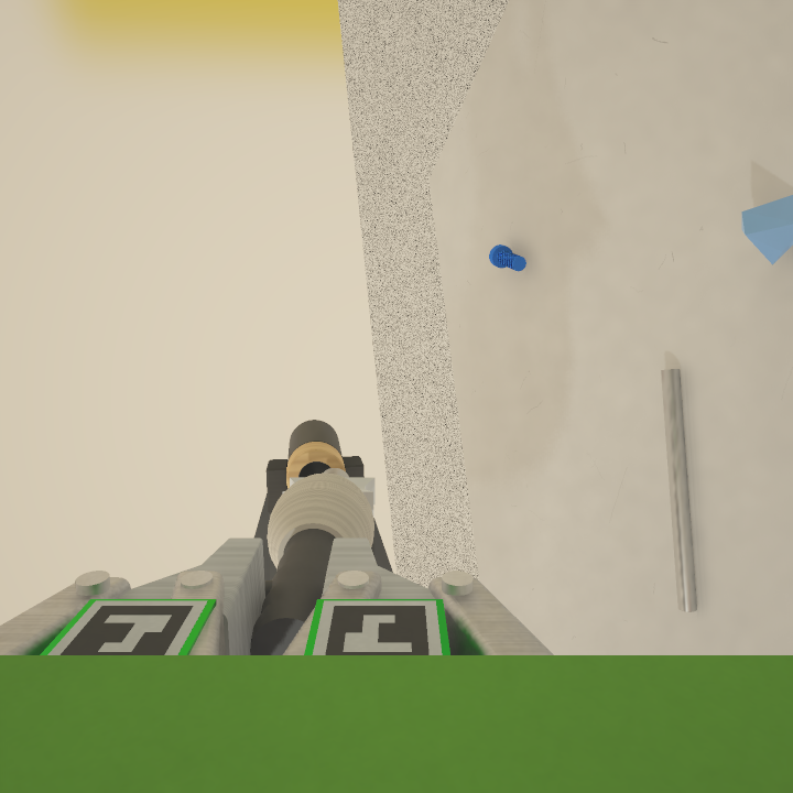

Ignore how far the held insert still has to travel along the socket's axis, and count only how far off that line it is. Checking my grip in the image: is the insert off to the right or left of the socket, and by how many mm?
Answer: Right, 5.4 mm
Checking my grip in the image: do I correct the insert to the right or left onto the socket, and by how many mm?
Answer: Left, 5.4 mm
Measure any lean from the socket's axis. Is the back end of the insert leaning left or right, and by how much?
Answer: Left, 8°
